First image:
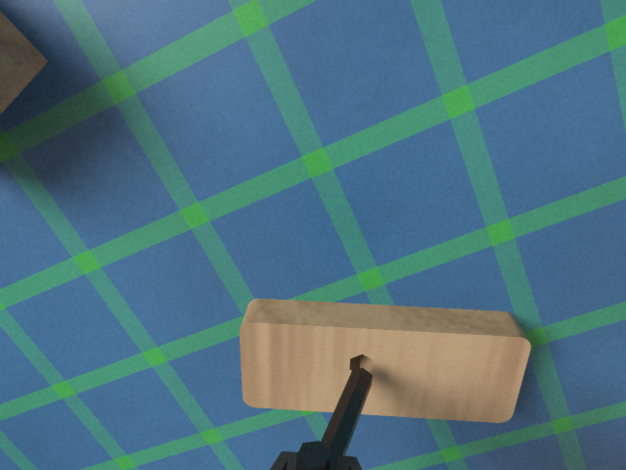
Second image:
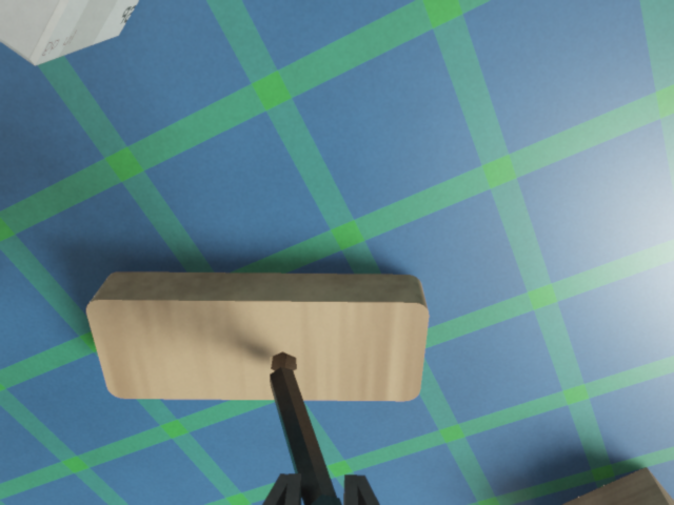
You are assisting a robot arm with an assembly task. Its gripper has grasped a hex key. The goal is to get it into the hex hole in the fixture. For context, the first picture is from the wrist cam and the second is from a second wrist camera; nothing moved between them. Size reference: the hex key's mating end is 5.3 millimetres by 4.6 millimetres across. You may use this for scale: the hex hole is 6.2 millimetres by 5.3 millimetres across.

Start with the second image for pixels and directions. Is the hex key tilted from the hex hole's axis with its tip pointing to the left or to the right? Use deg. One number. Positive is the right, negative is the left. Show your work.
Tip at (281, 376)
20 mm back along its center line: (306, 457)
If it were straight, that would be at (269, 462)
The difference has a component of 36.4 px to the right
At about 6.17 px/mm, that's 36.4 / 6.17 = 5.9 mm
Its tail end leans asin(5.9 / 20) = 17° that way, so its tip points to the left
Answer: -17
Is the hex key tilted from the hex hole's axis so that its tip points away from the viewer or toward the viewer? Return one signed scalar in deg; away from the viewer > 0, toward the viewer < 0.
+3
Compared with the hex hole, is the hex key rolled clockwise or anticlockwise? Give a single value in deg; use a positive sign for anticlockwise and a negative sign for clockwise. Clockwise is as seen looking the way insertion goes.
-1
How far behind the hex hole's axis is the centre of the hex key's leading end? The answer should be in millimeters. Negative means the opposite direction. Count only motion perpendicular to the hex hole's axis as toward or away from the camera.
0.0
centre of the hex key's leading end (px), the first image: (362, 376)
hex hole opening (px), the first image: (361, 364)
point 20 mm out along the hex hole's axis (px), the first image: (365, 434)
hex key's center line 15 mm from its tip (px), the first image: (342, 425)
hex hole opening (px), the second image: (283, 363)
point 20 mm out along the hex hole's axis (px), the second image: (272, 443)
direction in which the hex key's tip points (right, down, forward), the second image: [-0.30, -0.46, 0.83]
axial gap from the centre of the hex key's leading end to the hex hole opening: 3.7 mm
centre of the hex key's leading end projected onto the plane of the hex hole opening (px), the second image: (282, 363)
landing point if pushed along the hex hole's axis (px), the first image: (361, 364)
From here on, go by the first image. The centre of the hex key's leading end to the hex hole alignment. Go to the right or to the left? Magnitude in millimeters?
0.1 mm left
